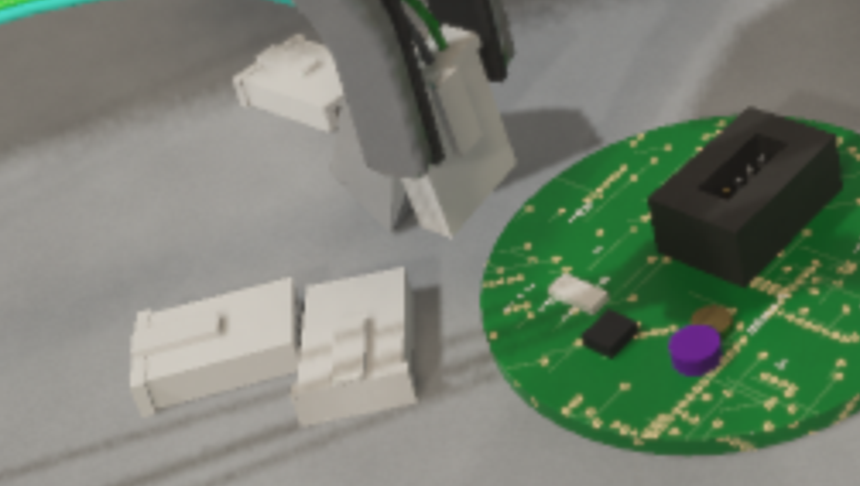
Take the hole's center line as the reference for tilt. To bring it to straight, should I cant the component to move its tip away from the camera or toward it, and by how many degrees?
Tip toward the camera, 6.3°

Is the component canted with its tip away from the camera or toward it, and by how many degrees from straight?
Tip away from the camera, 6.3°

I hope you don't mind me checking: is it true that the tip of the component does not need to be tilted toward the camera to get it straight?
No

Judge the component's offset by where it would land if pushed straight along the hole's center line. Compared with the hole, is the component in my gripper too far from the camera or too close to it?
It's too close to the camera.

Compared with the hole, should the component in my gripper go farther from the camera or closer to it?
It should go farther from the camera.

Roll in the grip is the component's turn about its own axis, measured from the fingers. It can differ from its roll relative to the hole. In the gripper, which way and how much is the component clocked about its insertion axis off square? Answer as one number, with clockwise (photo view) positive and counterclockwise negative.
12.2°

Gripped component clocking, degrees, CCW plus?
-12.2°

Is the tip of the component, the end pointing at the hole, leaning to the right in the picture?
Yes

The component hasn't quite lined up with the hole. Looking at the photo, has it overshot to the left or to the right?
It has overshot to the left.

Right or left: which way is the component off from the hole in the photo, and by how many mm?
Left, 39.2 mm

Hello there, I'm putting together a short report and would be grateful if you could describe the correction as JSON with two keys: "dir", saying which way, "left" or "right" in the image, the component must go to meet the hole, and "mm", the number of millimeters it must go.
{"dir": "right", "mm": 39.2}

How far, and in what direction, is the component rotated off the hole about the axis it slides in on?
5.4 degrees counterclockwise

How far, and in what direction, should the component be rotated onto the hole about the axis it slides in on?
5.4 degrees clockwise

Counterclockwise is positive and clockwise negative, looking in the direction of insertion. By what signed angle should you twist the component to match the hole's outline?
-5.4°
